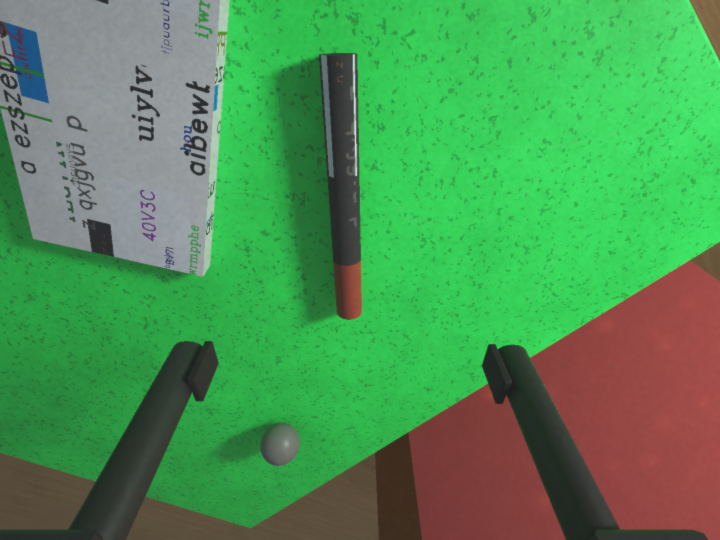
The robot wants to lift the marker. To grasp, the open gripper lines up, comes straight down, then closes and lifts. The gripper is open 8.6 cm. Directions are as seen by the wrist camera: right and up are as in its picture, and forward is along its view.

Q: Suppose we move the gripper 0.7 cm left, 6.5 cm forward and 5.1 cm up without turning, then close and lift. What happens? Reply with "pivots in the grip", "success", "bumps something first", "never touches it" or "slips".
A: never touches it

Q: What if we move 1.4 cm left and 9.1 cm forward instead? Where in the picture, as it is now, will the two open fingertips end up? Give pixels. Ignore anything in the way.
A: [255, 315] and [405, 317]
